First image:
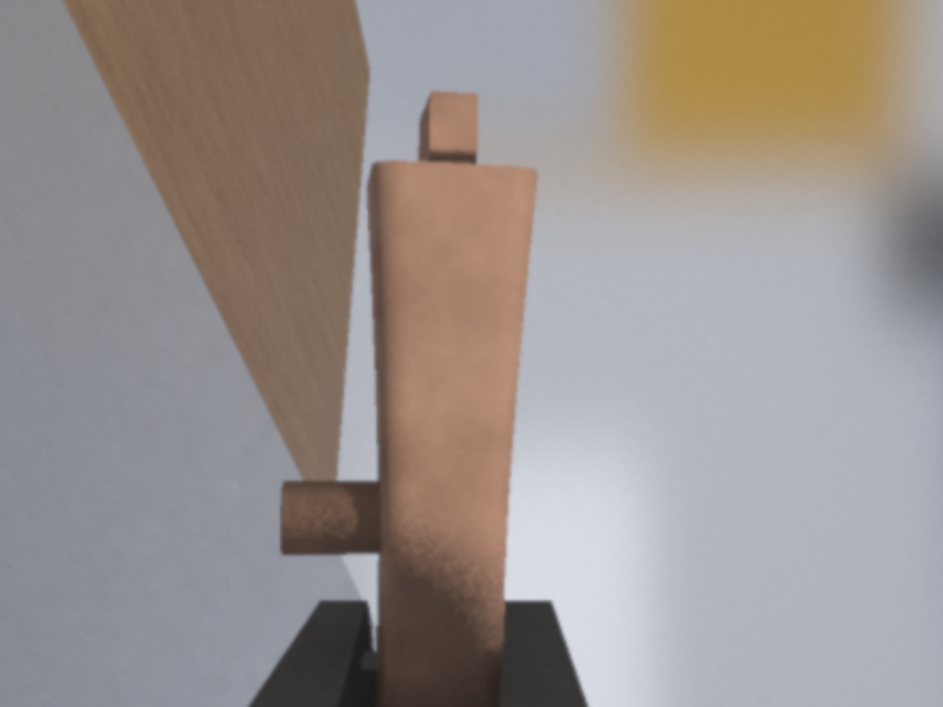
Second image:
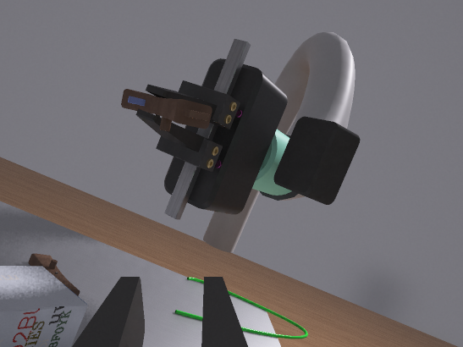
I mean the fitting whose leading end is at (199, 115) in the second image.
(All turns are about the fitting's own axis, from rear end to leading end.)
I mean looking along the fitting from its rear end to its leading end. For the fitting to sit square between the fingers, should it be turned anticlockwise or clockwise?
Anticlockwise
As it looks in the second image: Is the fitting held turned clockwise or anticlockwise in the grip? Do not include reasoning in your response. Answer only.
Anticlockwise
